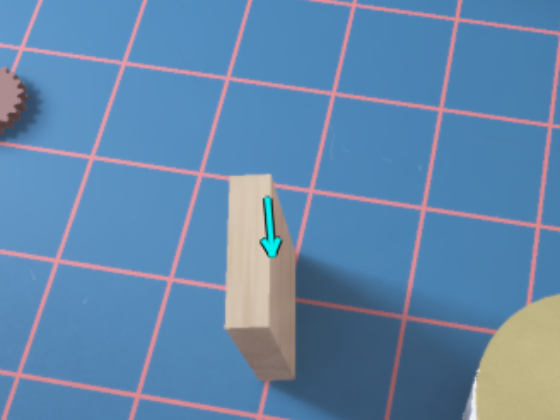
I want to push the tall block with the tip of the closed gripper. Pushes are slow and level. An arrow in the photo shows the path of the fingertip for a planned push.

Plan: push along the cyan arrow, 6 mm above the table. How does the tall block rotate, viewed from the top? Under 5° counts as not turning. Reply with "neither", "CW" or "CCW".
neither
